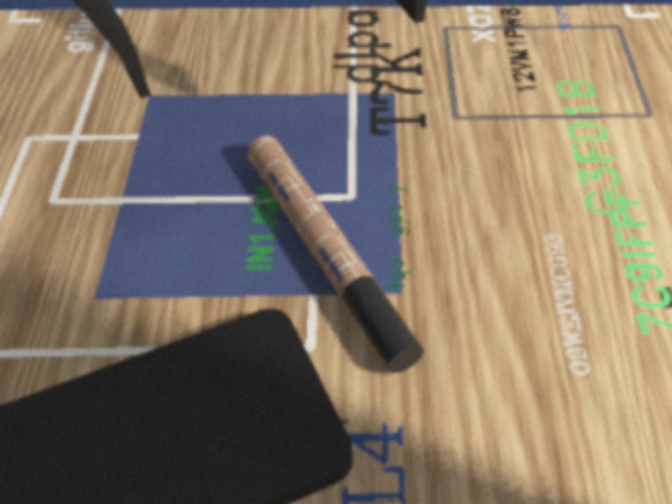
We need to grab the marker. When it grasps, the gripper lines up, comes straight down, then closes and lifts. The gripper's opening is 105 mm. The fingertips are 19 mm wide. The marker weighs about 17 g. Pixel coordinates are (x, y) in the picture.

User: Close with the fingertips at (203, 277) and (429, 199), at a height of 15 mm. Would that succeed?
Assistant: No.
